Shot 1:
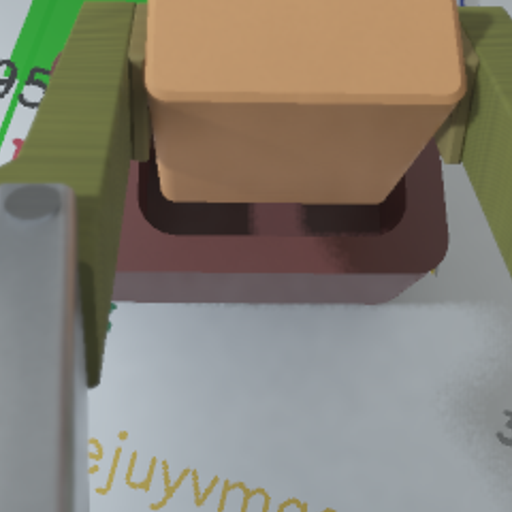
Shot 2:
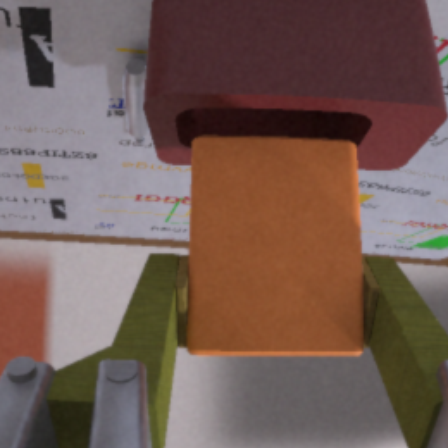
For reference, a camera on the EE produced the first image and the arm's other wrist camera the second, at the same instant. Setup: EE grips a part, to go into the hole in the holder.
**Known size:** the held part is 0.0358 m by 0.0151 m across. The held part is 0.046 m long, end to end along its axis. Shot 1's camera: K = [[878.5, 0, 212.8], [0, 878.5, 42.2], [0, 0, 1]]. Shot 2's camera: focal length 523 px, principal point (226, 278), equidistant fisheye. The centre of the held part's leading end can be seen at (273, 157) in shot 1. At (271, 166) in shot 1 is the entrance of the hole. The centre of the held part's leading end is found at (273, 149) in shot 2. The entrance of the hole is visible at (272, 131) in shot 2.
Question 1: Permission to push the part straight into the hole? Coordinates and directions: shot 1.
Yes. It's lined up and straight, so push it straight in.
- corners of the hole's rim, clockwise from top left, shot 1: (141, 99), (398, 102), (410, 237), (135, 234)
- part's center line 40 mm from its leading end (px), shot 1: (299, 58)
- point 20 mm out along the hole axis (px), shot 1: (281, 127)
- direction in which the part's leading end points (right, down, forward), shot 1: [-0.02, 0.41, 0.91]
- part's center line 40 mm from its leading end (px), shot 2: (274, 327)
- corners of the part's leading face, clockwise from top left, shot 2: (196, 135), (353, 140), (340, 162), (198, 158)
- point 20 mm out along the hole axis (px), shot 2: (274, 215)
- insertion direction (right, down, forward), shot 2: [0.01, -0.99, 0.16]
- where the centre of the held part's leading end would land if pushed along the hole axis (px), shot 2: (272, 132)
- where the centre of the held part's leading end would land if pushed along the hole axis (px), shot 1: (271, 165)
